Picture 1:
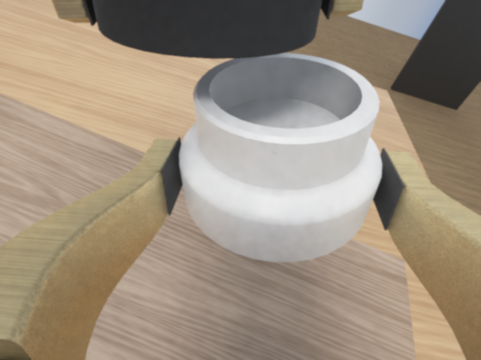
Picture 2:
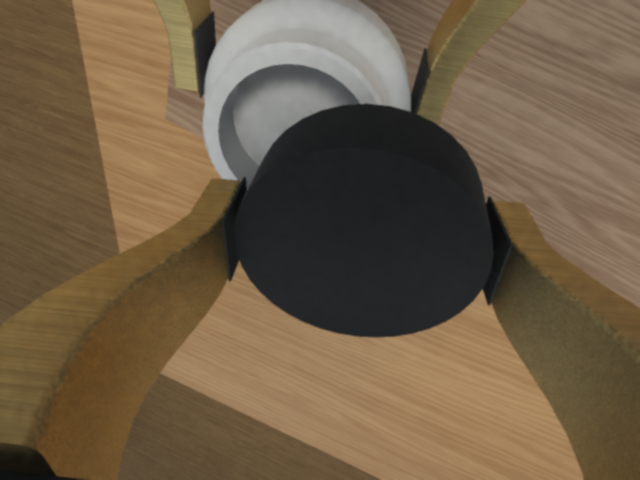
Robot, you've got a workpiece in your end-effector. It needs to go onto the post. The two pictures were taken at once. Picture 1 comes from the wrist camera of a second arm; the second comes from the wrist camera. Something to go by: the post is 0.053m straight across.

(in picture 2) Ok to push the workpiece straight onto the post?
No. Swing the workpiece's rear end 2 deg right and 5 deg toward the camera, pivoting on its leading end. Move the workpiece 22.5 mm left and 7.6 mm toward the camera. Then push it straight on.

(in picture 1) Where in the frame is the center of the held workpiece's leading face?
[210, 25]

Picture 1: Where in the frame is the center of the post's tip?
[284, 86]

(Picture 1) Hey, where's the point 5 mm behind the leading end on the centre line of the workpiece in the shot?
[210, 5]

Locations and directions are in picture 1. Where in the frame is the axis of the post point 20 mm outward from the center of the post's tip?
[291, 11]

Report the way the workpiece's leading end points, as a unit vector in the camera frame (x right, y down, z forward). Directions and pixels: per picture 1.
[-0.05, 0.78, 0.62]

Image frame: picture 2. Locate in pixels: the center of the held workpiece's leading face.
[364, 209]

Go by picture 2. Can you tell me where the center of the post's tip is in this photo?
[294, 144]

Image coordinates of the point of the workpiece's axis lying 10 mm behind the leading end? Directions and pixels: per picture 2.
[361, 234]

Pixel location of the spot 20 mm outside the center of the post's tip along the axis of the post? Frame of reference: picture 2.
[280, 180]

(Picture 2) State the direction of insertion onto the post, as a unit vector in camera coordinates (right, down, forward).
[0.12, -0.61, 0.78]

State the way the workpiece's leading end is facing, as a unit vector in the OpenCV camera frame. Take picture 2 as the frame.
[0.17, -0.66, 0.73]

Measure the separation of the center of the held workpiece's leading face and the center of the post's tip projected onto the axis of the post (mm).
13.7 mm

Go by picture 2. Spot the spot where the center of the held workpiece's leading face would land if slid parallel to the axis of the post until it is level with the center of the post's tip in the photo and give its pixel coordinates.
[366, 183]

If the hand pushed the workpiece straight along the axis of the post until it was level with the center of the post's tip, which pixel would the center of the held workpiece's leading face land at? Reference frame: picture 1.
[213, 71]

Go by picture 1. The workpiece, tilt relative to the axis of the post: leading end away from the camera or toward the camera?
Toward

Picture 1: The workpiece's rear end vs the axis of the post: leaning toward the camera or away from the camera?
Away

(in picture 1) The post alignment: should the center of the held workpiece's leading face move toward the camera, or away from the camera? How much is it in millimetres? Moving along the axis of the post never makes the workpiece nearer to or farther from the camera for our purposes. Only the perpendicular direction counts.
Toward, 9.9 mm

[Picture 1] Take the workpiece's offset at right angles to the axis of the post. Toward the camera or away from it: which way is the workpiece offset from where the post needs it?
Away
